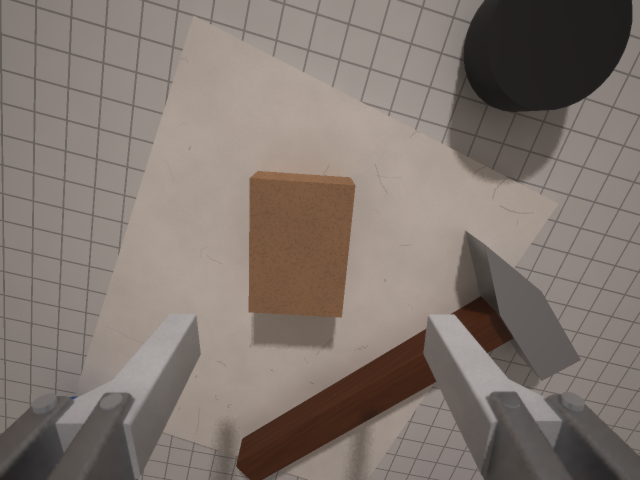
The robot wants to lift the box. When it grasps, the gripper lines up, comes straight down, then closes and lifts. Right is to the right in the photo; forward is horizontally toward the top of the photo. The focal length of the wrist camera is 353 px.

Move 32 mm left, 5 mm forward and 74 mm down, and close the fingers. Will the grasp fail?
Yes
